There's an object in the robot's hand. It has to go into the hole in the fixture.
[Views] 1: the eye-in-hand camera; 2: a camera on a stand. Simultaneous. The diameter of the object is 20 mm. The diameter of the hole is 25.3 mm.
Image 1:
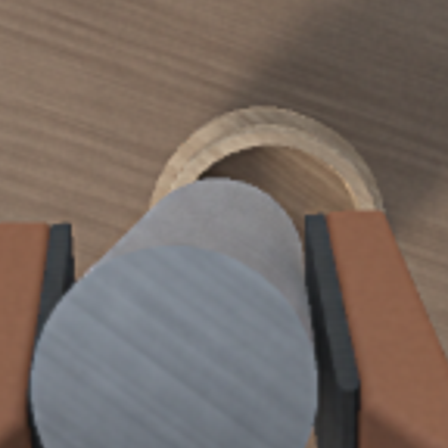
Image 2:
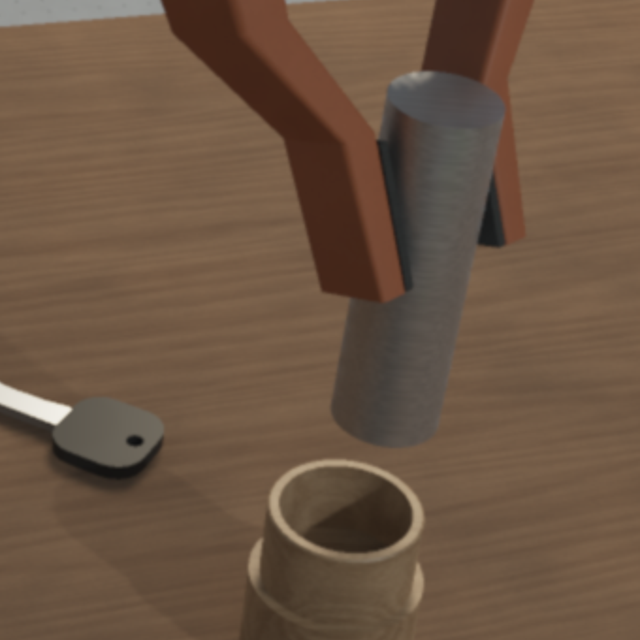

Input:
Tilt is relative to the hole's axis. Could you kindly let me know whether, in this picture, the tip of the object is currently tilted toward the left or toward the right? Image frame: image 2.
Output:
The tip is tilted toward the left.
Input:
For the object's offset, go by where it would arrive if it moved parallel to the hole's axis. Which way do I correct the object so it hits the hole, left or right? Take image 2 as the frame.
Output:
left
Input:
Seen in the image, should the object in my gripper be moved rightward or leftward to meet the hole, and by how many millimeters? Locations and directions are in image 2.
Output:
Leftward, 4.3 mm
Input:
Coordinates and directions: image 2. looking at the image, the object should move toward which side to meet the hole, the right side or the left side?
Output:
the left side
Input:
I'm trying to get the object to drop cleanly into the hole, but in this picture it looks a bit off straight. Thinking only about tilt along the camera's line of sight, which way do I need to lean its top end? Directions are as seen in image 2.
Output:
Toward the camera
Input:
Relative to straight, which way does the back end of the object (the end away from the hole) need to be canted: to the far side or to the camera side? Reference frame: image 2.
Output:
Camera side
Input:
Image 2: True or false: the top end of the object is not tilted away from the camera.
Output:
False
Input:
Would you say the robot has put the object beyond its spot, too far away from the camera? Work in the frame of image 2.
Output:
Yes
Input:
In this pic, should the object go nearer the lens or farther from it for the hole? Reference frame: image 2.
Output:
Nearer
